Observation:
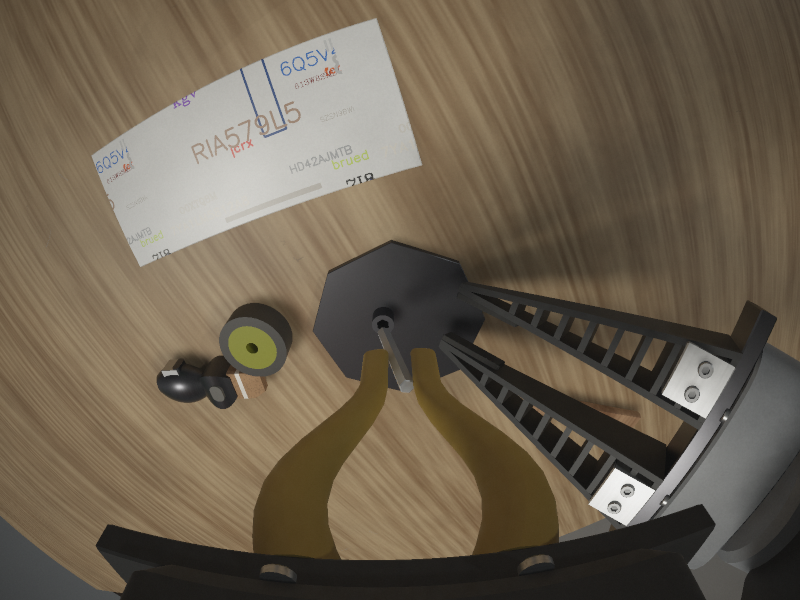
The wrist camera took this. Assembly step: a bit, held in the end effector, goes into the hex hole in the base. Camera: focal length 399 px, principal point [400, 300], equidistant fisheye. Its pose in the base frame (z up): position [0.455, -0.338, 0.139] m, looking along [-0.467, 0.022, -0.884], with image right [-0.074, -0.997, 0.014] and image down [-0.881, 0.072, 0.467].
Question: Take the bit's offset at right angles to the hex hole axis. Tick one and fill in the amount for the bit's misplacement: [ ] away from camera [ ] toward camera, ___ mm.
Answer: Toward camera, 4.2 mm
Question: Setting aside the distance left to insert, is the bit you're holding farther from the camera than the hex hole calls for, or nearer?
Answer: Nearer
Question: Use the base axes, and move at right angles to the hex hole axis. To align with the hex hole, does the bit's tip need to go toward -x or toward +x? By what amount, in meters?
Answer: 0.0041 m -x
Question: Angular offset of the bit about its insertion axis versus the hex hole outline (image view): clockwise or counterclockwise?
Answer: counterclockwise
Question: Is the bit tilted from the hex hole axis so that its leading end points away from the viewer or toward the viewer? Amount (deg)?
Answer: 8 degrees away
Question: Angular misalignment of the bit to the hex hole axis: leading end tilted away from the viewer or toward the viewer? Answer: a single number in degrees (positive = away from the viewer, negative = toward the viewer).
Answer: 8
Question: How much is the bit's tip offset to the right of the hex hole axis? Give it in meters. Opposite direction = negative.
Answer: 0.0004
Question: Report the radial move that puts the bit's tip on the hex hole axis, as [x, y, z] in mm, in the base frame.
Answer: [-4.1, 0.9, 0.0]
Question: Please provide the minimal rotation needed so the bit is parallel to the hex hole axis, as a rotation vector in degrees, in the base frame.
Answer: [-12, -6, 0]
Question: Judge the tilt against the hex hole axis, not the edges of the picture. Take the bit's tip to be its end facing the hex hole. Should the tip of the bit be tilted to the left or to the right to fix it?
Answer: The tip should be tilted to the right.
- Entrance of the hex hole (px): [382, 324]
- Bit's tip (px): [383, 332]
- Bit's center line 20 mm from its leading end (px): [395, 360]
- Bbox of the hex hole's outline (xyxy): [377, 319, 388, 330]
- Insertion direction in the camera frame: [-0.01, -0.47, 0.88]
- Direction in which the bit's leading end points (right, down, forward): [-0.22, -0.34, 0.91]
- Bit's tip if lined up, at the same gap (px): [382, 342]
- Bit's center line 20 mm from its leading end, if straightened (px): [382, 367]
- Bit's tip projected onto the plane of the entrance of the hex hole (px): [384, 315]
